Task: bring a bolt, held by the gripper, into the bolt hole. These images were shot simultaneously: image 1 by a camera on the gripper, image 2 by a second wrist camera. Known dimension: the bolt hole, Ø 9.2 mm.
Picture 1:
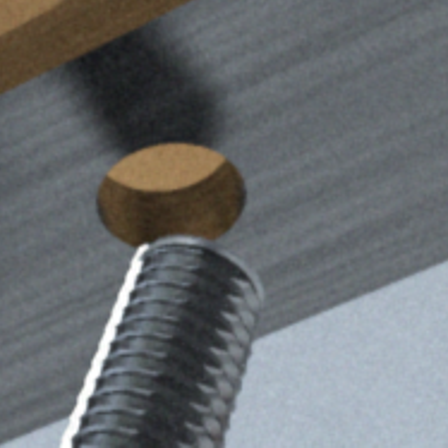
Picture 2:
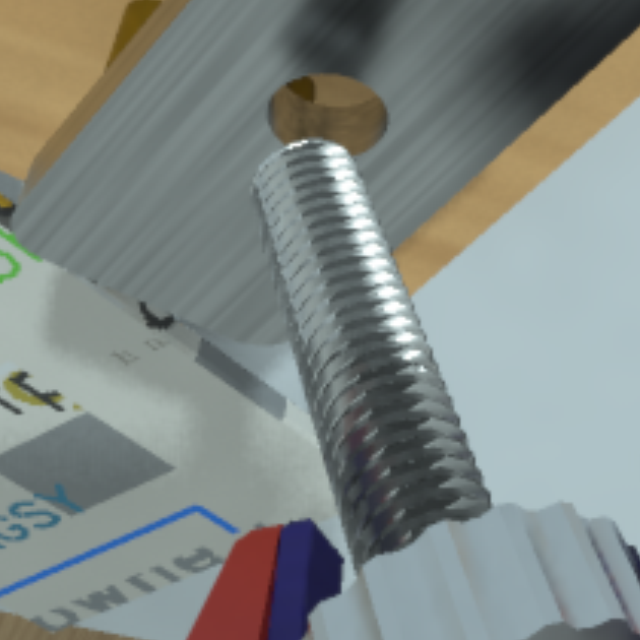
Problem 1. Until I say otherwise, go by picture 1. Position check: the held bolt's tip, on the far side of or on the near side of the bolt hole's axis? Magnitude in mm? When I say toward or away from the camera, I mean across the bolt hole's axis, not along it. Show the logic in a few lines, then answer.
Picture 1: tip at (199, 282), bolt hole at (171, 199)
Picture 2: tip at (303, 181), bolt hole at (327, 117)
Let g be the gap along the axis, d the offset away from picture 1's camera, and s the offset to the right in picture 1
s ≈ 0.9 mm
In picture 1 it looks 4.9 mm out along the axis: 0.71 g + 0.7 d = 4.9
In picture 2 it looks 4.6 mm out along the axis: 0.74 g - 0.52 d + 0.44 s = 4.6
Solving: g = 6.2 mm, d = 0.7 mm
Final answer: Far side, 0.7 mm

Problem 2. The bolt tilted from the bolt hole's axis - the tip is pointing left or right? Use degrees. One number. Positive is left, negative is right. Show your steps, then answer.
Tip at (199, 282)
10 mm back along its center line: (152, 417)
If it were straight, that would be at (224, 426)
The difference has a component of 69.1 px left
At about 18.93 px/mm, that's 69.1 / 18.93 = 3.7 mm
Its back end leans asin(3.7 / 10) = 22° that way, so its tip points right
Final answer: -22

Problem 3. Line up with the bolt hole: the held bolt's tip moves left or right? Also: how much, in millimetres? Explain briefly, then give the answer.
Tip at (199, 282), bolt hole at (171, 199)
Gap along the axis ≈ 6.2 mm
Pushed straight in, it lands at (186, 205)
Its miss has a component of 14.5 px right
Scale that way ≈ 16.4 px/mm
Offset = 14.5 / 16.4 = 0.9 mm
Final answer: Left, 0.9 mm
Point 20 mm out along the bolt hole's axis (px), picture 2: (295, 357)
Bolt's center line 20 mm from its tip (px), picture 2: (378, 400)
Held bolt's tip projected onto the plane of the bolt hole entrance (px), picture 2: (312, 116)
